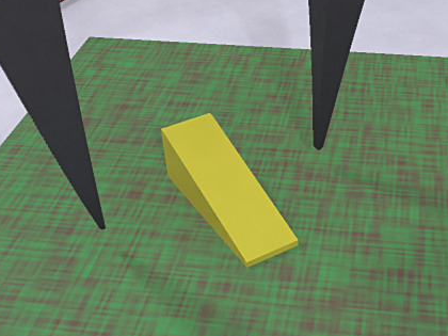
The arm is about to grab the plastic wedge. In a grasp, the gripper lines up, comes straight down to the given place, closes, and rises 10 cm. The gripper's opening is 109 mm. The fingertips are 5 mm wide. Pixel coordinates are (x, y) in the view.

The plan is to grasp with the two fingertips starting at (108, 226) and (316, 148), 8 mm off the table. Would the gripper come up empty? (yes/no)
no
